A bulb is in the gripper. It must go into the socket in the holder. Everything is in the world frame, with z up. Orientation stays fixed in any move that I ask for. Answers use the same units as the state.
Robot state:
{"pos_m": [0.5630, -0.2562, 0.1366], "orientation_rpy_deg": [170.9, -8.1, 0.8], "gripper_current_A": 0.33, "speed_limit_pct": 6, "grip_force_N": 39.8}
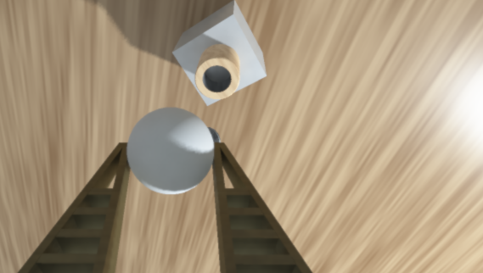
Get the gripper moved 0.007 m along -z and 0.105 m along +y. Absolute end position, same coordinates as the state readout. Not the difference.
[0.5630, -0.1512, 0.1296]
